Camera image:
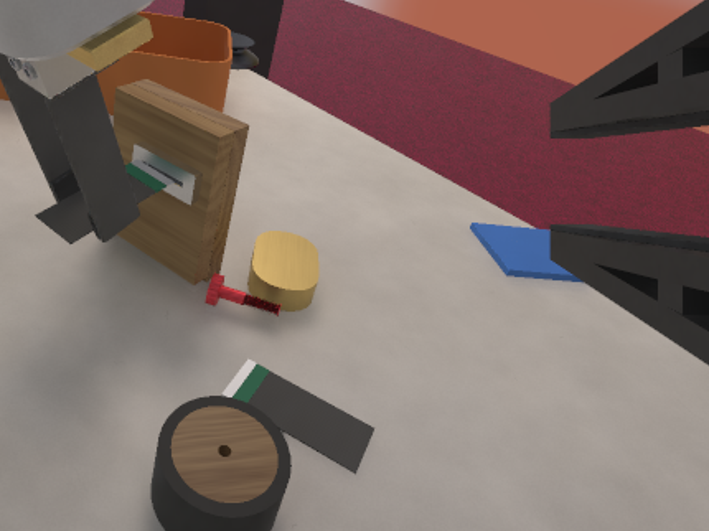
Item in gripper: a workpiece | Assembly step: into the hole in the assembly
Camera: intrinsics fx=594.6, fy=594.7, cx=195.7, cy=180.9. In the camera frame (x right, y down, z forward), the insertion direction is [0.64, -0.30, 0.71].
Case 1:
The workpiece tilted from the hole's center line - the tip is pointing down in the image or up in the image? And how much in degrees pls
up, 6°

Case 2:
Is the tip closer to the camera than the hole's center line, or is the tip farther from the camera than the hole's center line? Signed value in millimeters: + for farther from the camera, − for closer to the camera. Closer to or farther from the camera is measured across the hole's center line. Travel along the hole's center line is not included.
2.0

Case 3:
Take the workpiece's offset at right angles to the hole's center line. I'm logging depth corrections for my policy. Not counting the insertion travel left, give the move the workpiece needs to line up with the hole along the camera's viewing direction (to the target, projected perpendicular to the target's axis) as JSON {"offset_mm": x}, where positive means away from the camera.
{"offset_mm": -2.0}

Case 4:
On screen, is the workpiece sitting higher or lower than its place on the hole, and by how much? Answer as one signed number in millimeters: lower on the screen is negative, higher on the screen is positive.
+2.6 mm

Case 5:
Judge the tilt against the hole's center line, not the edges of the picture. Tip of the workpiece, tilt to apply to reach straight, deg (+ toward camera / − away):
-8°

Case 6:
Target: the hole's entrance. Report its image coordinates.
(161, 173)

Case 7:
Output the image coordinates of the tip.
(154, 170)

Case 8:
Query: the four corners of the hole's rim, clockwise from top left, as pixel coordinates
(142, 161), (182, 183), (181, 187), (142, 165)

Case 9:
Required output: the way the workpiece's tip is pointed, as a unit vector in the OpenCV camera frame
[0.68, -0.43, 0.59]

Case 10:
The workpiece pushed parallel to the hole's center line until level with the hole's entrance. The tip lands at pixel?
(156, 169)

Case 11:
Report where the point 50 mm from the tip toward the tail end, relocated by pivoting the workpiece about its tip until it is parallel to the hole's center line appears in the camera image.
(64, 208)

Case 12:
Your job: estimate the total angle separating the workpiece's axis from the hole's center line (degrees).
10°
